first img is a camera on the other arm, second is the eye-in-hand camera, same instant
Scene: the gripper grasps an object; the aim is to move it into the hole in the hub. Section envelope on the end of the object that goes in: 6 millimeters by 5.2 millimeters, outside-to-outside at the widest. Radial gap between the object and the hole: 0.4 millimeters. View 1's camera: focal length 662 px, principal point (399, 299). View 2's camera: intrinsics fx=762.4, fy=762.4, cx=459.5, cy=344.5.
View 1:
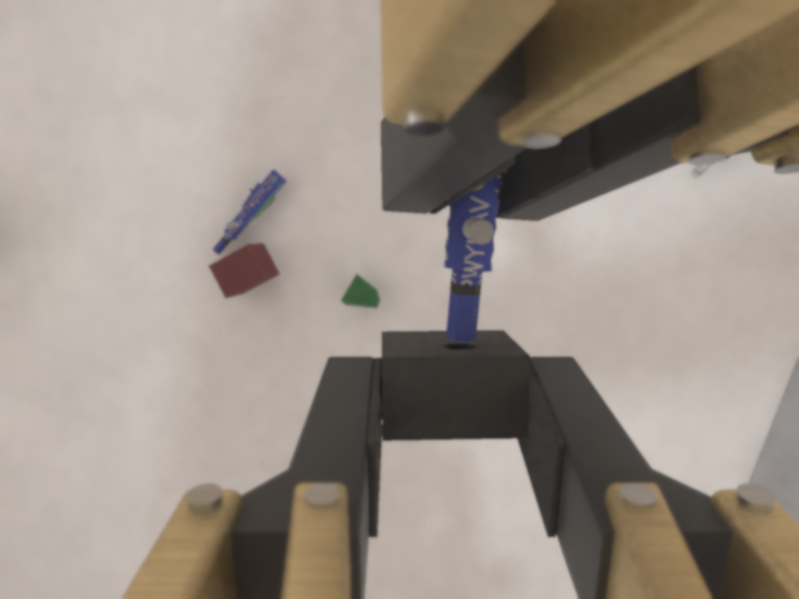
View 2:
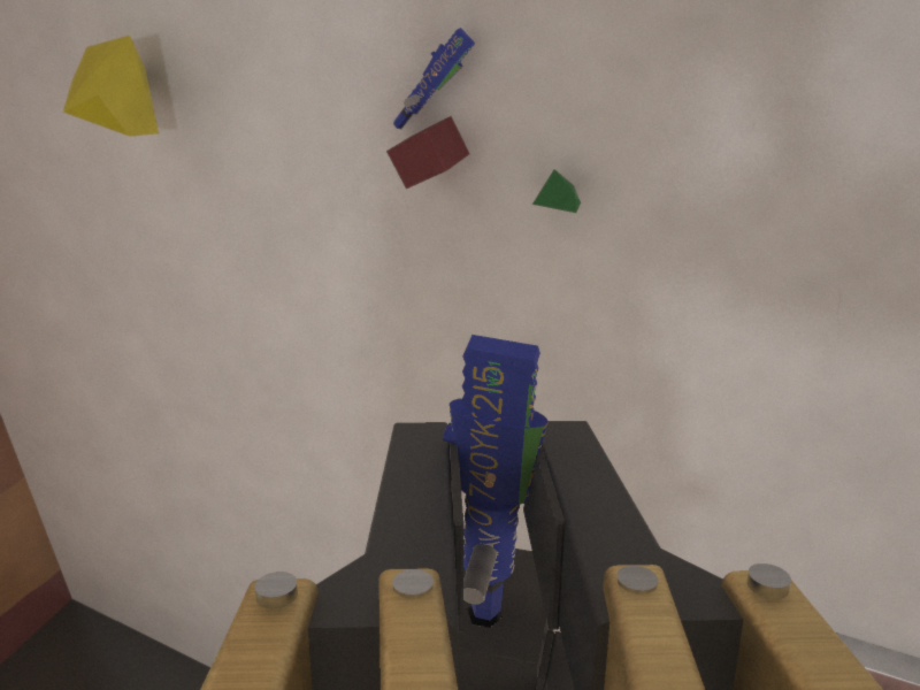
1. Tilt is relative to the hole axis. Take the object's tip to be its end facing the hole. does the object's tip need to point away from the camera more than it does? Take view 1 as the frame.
no
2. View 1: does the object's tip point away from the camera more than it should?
yes
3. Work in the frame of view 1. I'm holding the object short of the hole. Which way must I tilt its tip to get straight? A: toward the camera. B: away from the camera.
A
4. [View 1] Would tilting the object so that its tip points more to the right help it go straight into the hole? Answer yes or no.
yes
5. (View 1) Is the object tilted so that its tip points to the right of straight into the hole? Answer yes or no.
no
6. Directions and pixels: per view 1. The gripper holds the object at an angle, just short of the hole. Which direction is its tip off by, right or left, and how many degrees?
Left, 5 degrees
